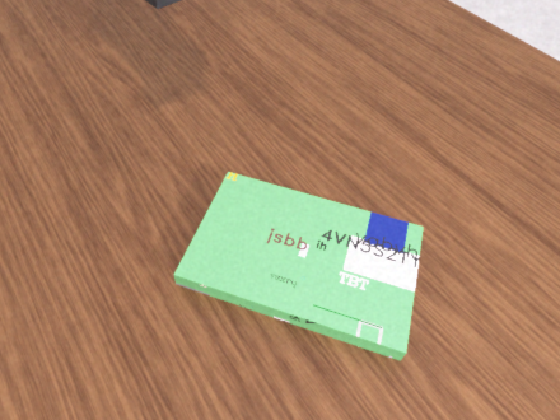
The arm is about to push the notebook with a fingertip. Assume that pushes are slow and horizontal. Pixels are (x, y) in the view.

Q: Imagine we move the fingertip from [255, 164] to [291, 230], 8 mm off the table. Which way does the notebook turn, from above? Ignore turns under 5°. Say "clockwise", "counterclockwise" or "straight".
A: counterclockwise
